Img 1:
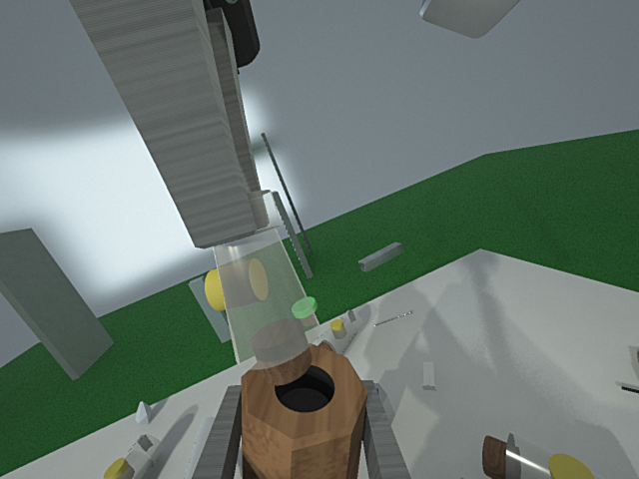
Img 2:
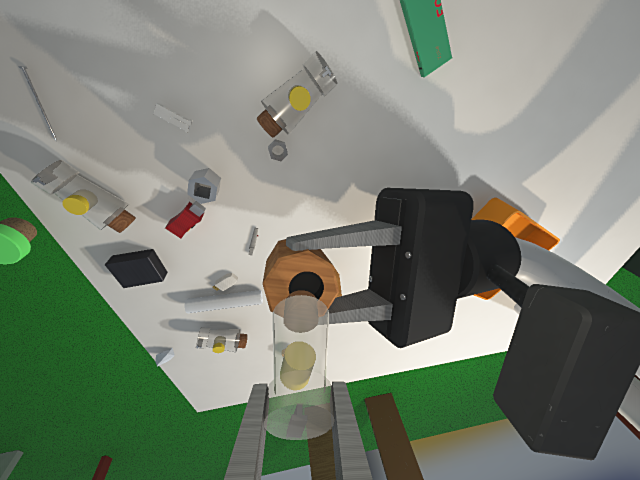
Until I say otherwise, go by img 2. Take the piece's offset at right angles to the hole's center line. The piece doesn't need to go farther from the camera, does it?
No, it doesn't.
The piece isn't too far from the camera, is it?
Yes, it is.
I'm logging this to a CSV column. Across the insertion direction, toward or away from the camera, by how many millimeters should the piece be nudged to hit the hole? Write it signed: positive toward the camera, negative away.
5.5
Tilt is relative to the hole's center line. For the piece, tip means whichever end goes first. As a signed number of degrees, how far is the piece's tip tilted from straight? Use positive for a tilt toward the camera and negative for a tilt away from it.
+17°
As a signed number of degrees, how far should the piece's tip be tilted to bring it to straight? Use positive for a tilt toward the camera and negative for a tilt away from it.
-17°
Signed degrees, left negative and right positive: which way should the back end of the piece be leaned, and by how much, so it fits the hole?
+10°
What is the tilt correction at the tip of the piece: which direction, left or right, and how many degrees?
Left, 10°
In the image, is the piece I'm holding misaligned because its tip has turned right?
Yes
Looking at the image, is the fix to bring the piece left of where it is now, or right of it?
The fix is to bring it right.
